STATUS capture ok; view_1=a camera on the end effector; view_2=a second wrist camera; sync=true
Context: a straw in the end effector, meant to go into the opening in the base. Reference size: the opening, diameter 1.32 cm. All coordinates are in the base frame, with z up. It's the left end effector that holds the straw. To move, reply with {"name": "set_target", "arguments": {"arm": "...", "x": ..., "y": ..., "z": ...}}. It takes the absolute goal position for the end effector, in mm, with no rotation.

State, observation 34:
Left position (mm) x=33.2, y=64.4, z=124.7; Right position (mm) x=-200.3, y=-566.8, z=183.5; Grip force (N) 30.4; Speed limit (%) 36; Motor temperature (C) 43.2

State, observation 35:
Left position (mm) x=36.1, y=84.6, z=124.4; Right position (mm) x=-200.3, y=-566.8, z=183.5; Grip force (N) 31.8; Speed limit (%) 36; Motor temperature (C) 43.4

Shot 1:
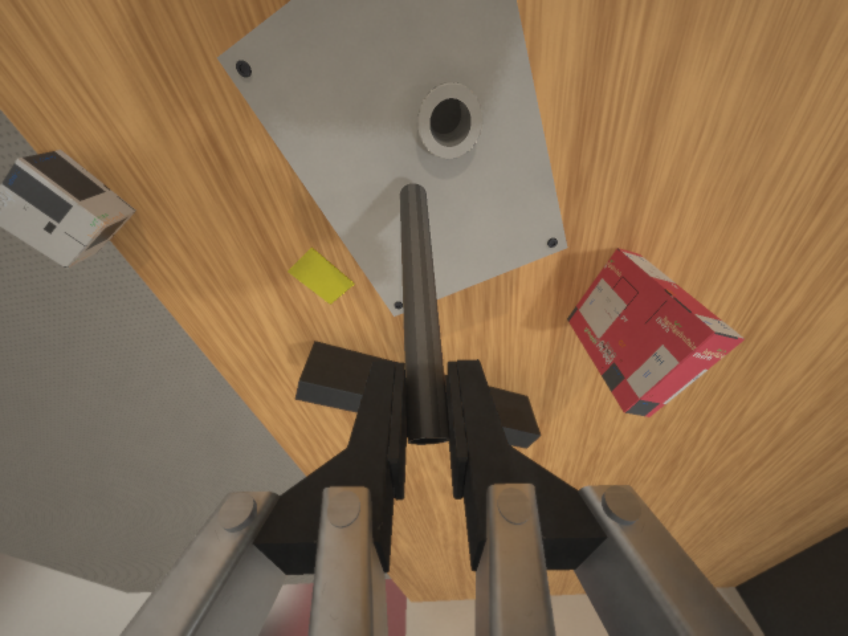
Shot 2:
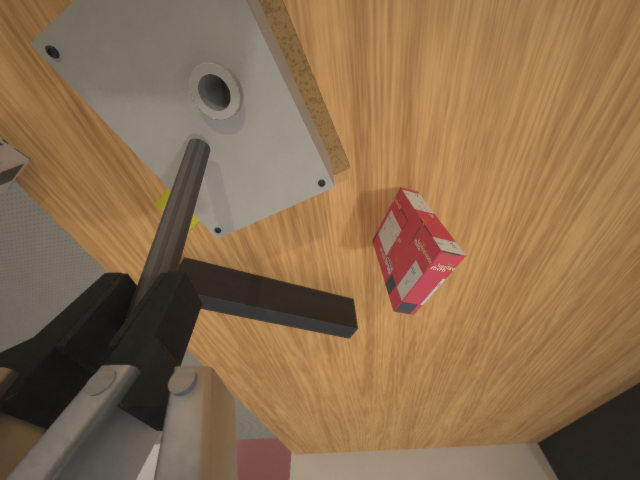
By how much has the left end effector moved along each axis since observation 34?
x=2.9, y=20.2, z=-0.3
